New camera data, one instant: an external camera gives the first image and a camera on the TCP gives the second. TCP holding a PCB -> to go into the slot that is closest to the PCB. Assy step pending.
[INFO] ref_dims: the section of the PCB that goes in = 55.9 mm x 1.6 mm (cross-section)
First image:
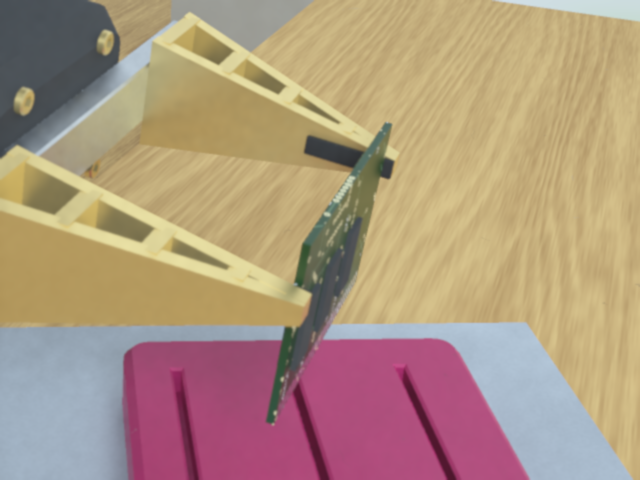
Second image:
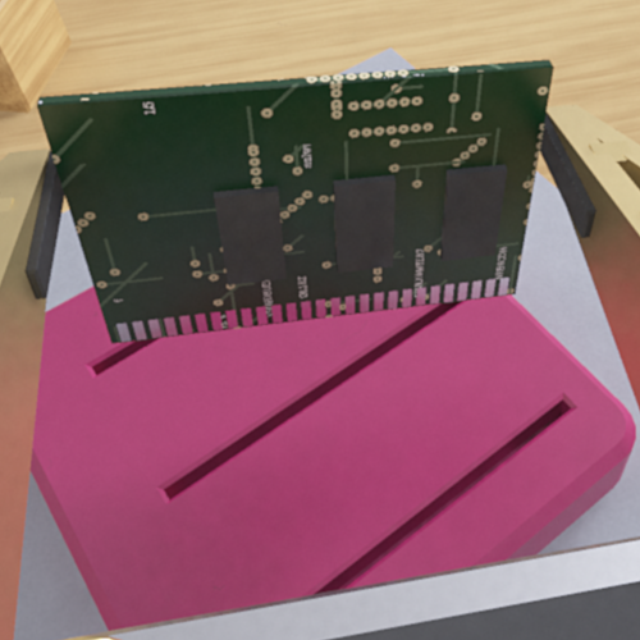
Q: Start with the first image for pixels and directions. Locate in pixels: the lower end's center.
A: (314, 346)
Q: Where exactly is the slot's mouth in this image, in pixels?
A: (311, 434)
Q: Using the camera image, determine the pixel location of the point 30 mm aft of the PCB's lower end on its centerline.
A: (342, 218)
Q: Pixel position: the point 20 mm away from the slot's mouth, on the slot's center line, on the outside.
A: (320, 350)
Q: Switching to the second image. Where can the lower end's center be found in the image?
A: (321, 314)
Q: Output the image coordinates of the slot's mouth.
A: (325, 385)
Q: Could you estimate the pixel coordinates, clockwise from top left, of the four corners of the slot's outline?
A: (164, 486), (456, 290), (464, 298), (170, 497)
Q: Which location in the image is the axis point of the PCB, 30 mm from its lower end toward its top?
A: (311, 145)
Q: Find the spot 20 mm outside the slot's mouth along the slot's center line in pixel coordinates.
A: (311, 317)
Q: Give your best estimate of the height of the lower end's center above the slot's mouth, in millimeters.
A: 21.6 mm
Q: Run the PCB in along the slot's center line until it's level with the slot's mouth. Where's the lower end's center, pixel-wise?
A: (335, 388)
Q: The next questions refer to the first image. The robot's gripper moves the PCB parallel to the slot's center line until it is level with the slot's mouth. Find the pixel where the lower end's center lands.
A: (305, 437)
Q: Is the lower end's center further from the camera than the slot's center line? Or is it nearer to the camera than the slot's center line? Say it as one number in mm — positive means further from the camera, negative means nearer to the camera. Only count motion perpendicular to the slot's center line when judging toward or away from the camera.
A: -1.2
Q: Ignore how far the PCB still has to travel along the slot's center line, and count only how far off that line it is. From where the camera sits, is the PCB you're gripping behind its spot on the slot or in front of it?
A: In front
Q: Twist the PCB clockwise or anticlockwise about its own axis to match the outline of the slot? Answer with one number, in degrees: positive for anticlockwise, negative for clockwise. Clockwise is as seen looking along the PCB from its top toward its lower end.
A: 27
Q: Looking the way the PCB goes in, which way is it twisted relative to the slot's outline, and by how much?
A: Clockwise, 27°
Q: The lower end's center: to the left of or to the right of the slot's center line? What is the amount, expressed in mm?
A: Left, 1.2 mm
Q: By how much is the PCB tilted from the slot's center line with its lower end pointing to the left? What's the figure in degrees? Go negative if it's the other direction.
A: 6
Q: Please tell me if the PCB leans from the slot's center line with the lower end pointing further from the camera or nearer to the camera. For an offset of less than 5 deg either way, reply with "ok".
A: Further
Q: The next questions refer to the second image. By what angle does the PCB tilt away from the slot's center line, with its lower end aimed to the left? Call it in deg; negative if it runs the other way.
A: 5
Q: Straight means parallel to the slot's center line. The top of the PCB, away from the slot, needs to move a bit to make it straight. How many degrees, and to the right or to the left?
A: 5° to the left
